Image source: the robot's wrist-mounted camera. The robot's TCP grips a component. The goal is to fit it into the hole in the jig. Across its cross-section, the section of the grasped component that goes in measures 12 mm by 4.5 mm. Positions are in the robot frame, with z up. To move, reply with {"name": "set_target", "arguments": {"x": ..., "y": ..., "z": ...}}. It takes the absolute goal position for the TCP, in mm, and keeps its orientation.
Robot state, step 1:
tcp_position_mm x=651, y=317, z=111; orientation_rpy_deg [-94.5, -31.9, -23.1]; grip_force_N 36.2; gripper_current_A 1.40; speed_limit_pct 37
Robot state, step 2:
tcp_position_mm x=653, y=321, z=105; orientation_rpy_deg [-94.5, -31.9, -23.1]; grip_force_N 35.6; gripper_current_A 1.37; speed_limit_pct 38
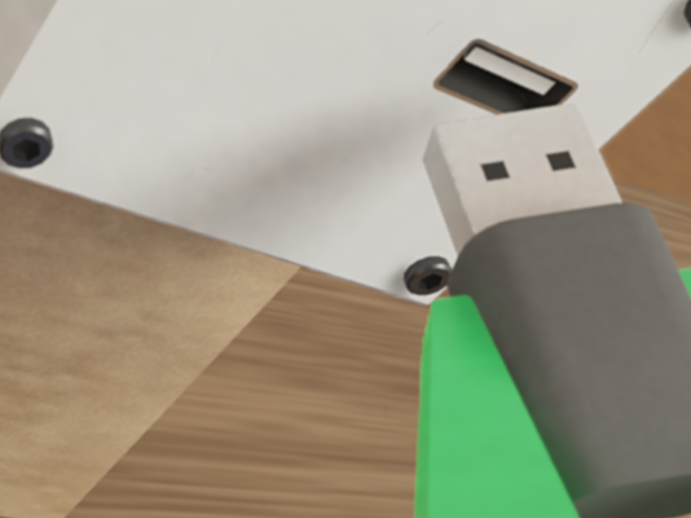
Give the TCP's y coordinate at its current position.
321
